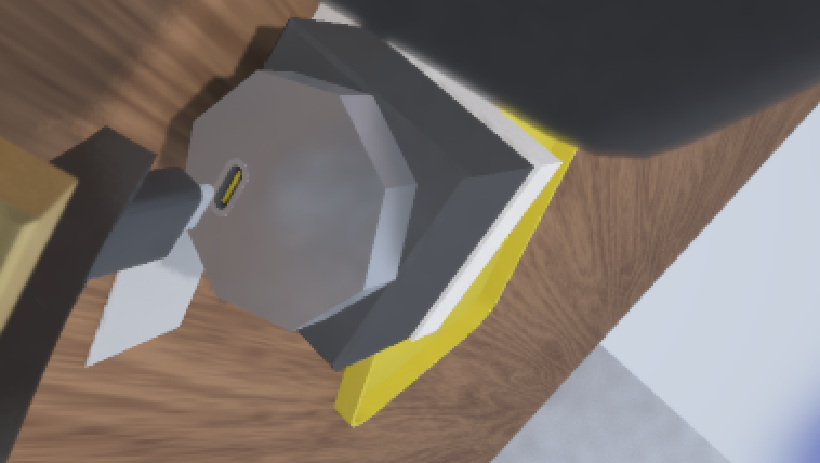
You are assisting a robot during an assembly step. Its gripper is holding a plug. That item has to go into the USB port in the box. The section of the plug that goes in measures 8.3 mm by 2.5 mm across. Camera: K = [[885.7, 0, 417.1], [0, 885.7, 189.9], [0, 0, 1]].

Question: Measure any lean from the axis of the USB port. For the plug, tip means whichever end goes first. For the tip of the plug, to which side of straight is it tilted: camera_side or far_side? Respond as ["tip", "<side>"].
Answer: ["tip", "far_side"]
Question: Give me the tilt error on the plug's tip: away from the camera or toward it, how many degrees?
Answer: Away from the camera, 5°
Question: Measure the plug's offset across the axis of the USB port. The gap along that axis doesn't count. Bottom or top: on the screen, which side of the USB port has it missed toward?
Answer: bottom
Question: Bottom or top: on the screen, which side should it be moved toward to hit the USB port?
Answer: top
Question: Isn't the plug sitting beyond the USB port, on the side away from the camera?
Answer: No
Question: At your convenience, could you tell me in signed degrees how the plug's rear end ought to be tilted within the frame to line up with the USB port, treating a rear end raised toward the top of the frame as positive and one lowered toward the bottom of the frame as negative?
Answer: +3°
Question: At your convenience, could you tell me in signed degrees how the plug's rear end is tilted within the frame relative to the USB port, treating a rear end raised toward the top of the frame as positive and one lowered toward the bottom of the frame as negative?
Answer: -3°
